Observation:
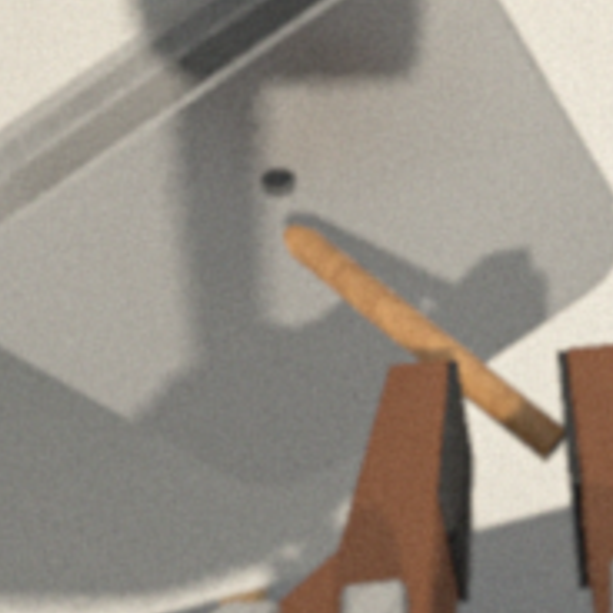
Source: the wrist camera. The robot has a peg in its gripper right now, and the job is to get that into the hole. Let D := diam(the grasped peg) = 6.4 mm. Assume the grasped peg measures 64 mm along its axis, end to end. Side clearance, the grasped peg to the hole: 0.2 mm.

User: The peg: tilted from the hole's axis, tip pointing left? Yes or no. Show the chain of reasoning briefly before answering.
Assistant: Tip at (290, 233)
50 mm back along its center line: (492, 394)
If it were straight, that would be at (327, 433)
The difference has a component of 178.2 px right
At about 6.79 px/mm, that's 178.2 / 6.79 = 26.2 mm
Its rear end leans asin(26.2 / 50) = 32° that way, so its tip points left
Answer: yes
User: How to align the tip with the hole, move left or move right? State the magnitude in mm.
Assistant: left, 0.5 mm
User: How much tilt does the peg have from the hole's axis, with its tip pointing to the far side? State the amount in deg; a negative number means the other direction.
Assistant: -13
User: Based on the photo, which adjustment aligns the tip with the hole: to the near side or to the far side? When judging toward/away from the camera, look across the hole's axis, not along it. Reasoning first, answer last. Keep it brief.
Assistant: Tip at (290, 233), hole at (278, 182)
Gap along the axis ≈ 10.4 mm
Pushed straight in, it lands at (285, 203)
Its miss has a component of 21.6 px to the far side
Scale that way ≈ 4.48 px/mm
Offset = 21.6 / 4.48 = 4.8 mm
Answer: near side
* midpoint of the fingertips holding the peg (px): (513, 405)
